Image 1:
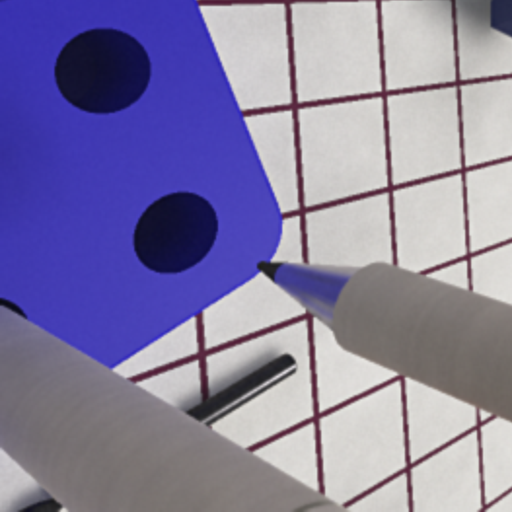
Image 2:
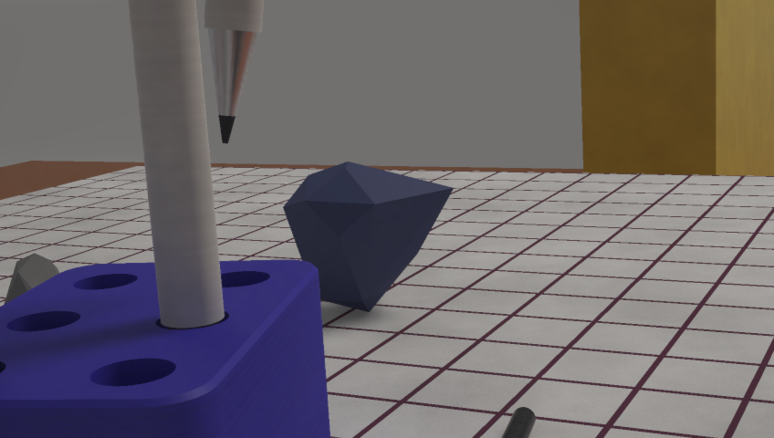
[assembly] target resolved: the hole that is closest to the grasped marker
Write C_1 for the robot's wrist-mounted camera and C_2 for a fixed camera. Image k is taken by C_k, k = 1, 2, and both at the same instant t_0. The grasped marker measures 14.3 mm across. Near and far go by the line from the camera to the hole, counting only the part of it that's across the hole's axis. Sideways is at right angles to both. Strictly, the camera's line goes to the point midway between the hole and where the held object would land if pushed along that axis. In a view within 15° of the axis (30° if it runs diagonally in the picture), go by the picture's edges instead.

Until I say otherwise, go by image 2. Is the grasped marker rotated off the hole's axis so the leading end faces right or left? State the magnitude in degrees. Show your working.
Leading end at [225, 143]
30 mm back along its center line: [233, 22]
If it were straight, that would be at [214, 22]
The difference has a component of 18.5 px right
At about 4.09 px/mm, that's 18.5 / 4.09 = 4.5 mm
Its tail end leans asin(4.5 / 30) = 9° that way, so its leading end points left
So: Left, 9°
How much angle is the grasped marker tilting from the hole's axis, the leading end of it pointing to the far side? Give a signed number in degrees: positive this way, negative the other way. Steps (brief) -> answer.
If it were straight, the grasped marker would be seen about 83° from end-on
It's seen about 84° from end-on
Its tail end leans 84 - 83 = 1° to the far side, so its leading end points to the near side
So: -1
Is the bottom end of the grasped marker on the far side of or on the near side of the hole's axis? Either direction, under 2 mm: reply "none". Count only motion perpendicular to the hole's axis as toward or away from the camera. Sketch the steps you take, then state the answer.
Image 2: leading end at [225, 143], hole at [238, 278]
Image 1: leading end at [260, 265], hole at [177, 232]
Let g be the gap along the axis, d the offset away from image 2's camera, and s the offset to the right in image 2
s ≈ -0.2 mm
In image 2 it looks 34.2 mm out along the axis: 0.97 g + 0.24 d = 34.2
In image 1 it looks 1.3 mm across the axis (down is positive): -0.91 d + 0.42 s = 1.3
Solving: g = 35.6 mm, d = -1.5 mm
So: none
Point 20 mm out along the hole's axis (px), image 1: [224, 246]
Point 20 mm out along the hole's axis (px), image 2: [231, 203]
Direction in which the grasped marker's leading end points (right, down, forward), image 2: [-0.09, 0.98, 0.15]
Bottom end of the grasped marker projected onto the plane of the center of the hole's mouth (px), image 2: [237, 280]
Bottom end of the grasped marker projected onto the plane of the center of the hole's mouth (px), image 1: [170, 237]
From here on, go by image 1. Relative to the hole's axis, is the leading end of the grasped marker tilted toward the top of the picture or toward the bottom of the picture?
Up
